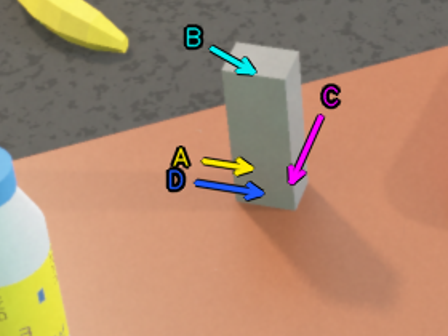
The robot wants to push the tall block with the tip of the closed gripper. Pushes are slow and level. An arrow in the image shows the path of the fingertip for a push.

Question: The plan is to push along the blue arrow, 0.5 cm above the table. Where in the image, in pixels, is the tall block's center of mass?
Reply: (266, 128)

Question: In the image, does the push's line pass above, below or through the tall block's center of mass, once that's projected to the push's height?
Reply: Below it

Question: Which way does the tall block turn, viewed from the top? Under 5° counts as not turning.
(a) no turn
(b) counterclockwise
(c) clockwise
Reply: b
